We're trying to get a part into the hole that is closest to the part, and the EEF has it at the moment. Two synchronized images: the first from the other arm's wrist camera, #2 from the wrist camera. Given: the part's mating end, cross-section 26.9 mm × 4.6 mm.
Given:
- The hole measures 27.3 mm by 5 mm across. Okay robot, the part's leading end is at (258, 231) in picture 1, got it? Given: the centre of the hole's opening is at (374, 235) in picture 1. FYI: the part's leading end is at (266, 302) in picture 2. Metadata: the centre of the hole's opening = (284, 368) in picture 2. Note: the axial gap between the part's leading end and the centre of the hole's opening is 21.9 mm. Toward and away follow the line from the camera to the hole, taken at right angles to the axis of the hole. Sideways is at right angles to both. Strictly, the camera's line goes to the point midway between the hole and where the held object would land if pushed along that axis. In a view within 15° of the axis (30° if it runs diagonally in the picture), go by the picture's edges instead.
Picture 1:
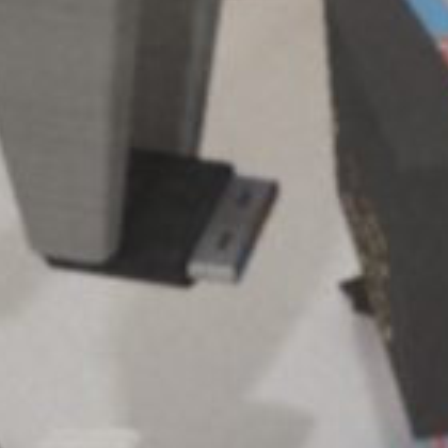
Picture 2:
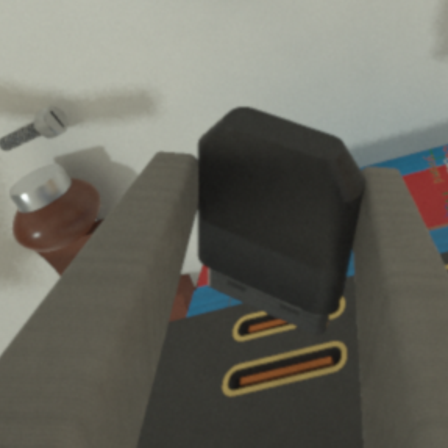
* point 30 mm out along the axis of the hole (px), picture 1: (216, 250)
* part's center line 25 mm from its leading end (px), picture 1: (135, 213)
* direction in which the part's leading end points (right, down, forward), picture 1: [0.98, 0.15, -0.11]
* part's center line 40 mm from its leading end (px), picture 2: (281, 145)
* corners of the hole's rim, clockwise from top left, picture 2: (230, 371), (341, 344), (342, 365), (226, 392)
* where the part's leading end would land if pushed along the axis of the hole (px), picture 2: (300, 370)
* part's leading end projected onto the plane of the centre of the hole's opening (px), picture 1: (371, 221)
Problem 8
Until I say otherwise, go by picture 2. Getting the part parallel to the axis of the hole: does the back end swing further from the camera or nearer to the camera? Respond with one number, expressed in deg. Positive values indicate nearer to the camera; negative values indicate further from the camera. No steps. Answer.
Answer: -16
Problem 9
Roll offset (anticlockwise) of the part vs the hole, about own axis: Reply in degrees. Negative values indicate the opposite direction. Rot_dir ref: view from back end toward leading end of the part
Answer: -23
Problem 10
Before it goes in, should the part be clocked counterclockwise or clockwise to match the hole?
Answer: counterclockwise
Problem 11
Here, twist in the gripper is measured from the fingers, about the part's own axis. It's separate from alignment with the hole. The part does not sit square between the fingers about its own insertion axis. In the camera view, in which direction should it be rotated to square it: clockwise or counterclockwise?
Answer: Counterclockwise
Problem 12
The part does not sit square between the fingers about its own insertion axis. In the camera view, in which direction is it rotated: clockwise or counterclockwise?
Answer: Clockwise
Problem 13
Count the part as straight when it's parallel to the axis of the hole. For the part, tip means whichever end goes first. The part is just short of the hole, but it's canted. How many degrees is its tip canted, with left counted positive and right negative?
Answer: +19°
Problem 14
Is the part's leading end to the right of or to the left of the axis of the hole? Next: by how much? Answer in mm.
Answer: right, 2.7 mm
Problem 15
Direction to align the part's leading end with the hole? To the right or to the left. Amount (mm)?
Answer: left, 2.7 mm
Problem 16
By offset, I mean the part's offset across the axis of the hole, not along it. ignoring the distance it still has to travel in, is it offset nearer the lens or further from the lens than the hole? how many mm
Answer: nearer the lens, 3.1 mm
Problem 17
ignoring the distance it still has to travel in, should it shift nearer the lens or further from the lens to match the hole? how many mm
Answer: further from the lens, 3.1 mm
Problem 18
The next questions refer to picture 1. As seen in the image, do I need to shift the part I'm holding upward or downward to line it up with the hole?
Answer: downward
